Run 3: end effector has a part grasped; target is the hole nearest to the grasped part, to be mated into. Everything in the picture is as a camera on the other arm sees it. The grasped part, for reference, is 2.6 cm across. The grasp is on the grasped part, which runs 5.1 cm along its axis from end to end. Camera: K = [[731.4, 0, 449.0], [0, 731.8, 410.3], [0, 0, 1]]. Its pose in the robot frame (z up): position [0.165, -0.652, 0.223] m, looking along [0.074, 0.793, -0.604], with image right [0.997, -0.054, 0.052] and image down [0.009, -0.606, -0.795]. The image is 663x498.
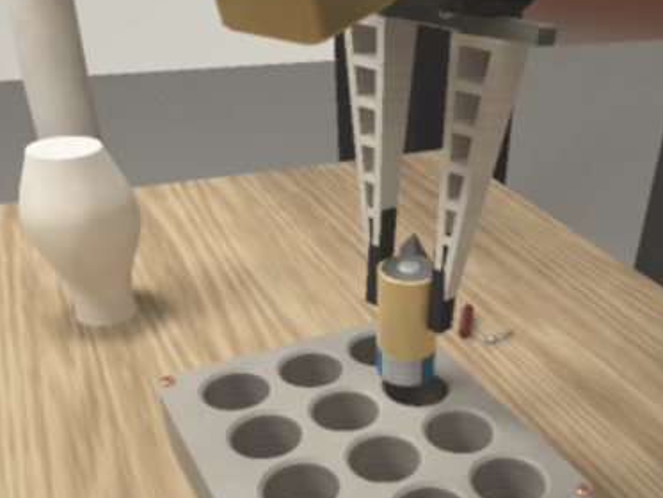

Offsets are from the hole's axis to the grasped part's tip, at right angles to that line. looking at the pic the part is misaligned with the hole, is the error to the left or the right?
to the left
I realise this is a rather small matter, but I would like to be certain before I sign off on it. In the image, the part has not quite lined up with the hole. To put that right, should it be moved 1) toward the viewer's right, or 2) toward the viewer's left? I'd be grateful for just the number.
1
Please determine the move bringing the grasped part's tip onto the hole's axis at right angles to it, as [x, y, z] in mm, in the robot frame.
[4.9, -4.4, 0.0]
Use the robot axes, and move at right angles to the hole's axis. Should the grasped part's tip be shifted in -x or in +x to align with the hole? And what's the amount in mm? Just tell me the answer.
+x, 4.9 mm
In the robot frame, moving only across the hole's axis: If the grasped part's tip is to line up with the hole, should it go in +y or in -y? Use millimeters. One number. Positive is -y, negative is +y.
4.4
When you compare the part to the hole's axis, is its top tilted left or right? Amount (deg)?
right, 1°
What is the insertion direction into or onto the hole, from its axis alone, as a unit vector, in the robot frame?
[0.00, 0.00, -1.00]
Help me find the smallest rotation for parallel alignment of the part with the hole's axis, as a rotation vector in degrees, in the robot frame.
[0, -1, 0]
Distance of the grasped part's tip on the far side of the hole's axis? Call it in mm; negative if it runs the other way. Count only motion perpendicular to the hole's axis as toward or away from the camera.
4.3
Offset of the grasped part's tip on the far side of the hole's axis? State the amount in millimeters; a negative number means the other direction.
4.3
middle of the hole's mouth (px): [416, 385]
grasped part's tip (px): [406, 369]
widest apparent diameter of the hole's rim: 64 px
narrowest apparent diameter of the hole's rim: 37 px
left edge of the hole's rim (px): [384, 384]
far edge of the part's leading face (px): [406, 354]
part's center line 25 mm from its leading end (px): [407, 321]
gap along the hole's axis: 5.4 mm
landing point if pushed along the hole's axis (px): [405, 379]
